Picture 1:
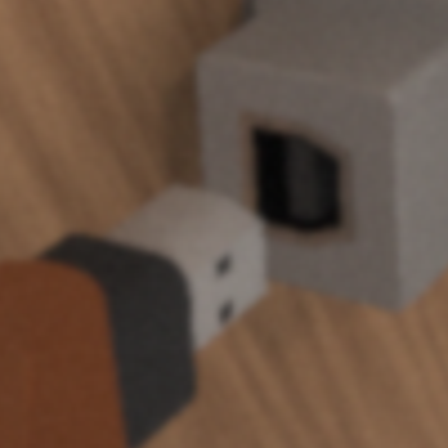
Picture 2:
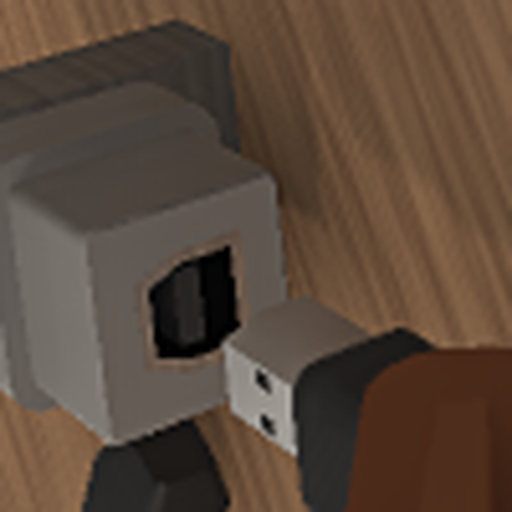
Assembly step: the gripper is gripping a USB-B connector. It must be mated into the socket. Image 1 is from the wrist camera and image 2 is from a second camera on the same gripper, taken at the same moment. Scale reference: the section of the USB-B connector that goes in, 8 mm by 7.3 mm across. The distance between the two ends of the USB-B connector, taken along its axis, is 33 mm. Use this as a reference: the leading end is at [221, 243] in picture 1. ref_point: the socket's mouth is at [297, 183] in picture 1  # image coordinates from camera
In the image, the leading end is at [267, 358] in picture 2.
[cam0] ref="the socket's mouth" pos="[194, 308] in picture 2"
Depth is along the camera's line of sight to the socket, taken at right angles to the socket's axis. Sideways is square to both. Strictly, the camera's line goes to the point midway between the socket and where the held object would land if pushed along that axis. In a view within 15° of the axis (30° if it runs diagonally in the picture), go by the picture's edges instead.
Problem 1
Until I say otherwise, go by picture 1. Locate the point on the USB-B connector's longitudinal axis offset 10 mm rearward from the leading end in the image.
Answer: [146, 303]
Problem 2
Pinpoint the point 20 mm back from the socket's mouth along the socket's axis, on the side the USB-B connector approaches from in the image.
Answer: [155, 297]
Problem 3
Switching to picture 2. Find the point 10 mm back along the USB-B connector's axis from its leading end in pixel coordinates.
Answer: [341, 407]
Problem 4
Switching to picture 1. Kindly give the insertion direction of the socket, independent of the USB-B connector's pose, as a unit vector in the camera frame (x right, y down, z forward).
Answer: [0.60, -0.26, 0.75]
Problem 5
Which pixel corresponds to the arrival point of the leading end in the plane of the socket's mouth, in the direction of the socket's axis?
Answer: [297, 182]
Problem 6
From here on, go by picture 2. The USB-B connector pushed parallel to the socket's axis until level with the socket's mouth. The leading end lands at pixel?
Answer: [194, 308]
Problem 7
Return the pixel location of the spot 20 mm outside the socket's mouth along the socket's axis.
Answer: [333, 400]
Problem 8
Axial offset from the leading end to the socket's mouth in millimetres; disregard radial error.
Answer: 11 mm
